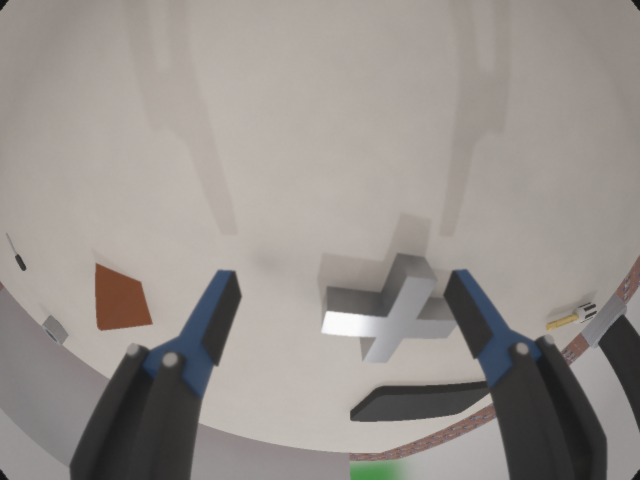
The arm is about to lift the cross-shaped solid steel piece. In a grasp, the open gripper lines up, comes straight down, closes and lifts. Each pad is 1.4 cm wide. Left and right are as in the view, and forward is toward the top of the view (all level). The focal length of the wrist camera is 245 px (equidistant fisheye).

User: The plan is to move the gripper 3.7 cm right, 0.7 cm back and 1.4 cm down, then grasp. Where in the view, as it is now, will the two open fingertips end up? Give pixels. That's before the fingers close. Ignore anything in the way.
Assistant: (327, 277) and (489, 272)

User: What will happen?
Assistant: It's held firmly, and lifts cleanly.

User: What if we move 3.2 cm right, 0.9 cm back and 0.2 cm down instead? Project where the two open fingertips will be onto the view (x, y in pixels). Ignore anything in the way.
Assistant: (315, 297) and (490, 289)
